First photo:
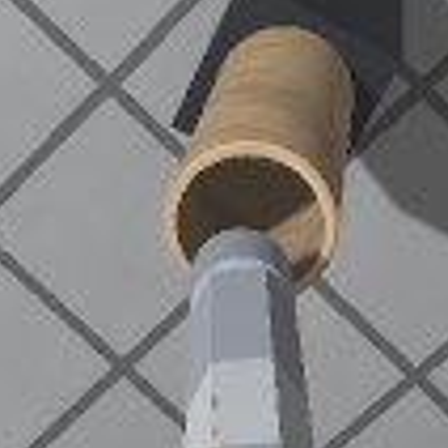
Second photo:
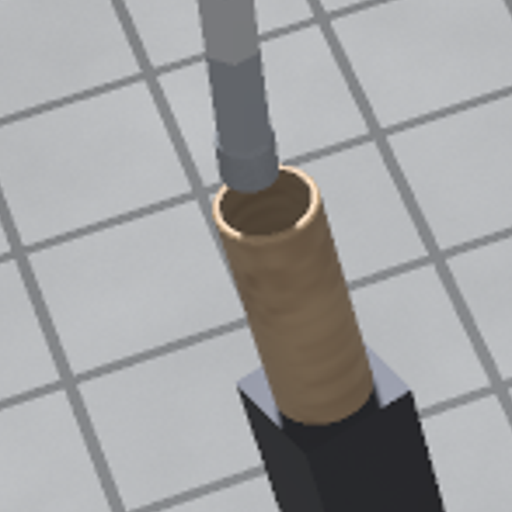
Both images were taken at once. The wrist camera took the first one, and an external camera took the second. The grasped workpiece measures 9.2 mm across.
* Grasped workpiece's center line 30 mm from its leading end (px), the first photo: (247, 420)
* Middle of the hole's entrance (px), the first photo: (250, 226)
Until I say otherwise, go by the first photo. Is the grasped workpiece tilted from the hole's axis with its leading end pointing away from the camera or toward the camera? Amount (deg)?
Away, 4°
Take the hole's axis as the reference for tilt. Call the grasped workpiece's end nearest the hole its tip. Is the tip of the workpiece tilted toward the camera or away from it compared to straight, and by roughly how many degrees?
Away from the camera, 4°
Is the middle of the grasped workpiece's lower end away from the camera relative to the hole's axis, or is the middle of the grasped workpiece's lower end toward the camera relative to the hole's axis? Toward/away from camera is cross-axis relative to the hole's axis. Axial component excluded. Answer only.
Away
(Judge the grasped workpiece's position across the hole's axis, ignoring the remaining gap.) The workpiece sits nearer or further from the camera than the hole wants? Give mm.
Further, 1.5 mm.
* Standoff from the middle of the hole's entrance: 7.6 mm
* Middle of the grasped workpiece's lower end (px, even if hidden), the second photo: (249, 174)
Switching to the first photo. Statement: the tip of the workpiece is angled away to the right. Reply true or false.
false
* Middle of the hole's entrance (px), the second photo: (265, 201)
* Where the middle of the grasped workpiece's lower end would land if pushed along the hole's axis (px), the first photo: (249, 241)
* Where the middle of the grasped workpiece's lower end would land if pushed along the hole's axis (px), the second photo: (260, 208)
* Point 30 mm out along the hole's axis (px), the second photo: (222, 62)
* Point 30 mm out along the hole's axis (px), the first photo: (213, 368)
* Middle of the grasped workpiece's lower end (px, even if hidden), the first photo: (241, 272)
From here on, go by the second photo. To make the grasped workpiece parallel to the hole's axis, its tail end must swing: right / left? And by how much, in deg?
Left, 7°
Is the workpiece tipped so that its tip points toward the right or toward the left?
Its tip points toward the left.
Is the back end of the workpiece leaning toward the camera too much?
Yes
